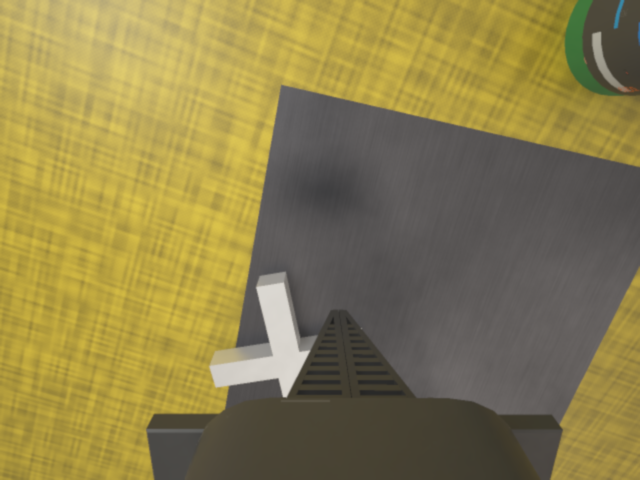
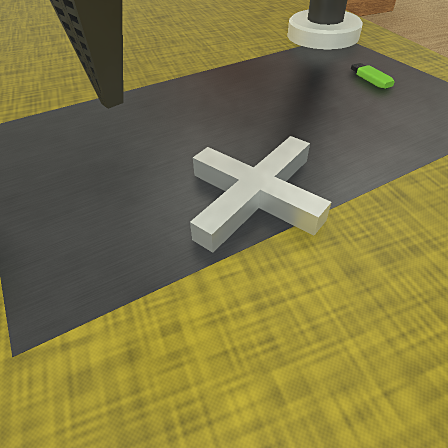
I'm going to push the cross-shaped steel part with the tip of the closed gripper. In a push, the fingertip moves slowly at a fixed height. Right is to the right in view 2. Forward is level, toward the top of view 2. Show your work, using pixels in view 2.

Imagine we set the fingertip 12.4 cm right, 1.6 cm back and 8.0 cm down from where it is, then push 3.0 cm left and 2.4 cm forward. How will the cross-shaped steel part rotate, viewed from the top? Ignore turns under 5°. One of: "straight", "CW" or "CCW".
Center of mass: (256, 187)
Path: (349, 239) to (293, 212)
Looking along the push, its line passes 0.2 cm left of the center of mass.
That leaves almost no lever to turn it.
Answer: straight
